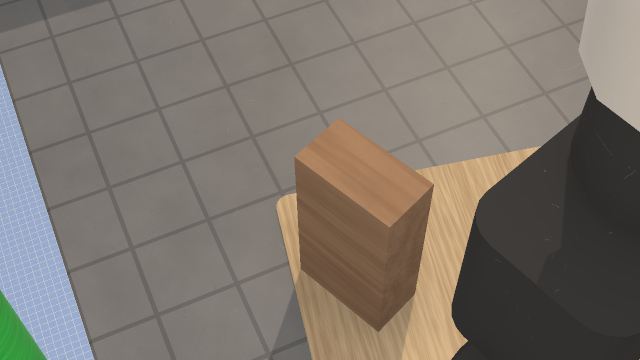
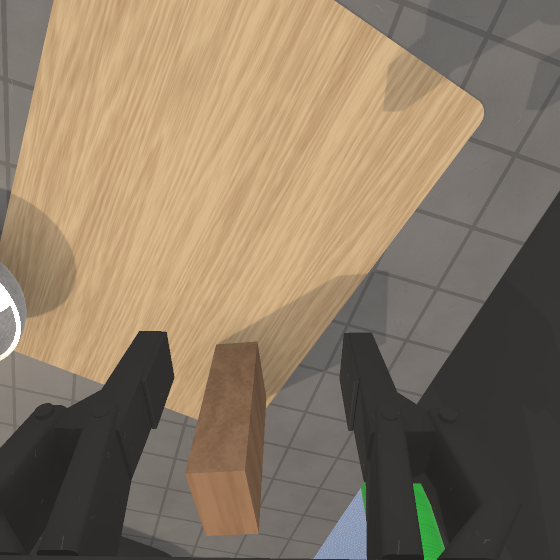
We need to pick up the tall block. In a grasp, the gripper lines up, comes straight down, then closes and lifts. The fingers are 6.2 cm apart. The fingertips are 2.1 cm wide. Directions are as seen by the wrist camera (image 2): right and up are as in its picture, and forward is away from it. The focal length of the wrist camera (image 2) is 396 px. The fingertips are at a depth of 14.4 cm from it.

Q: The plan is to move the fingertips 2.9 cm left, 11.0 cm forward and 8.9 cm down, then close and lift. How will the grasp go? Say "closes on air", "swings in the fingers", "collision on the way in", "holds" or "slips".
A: holds
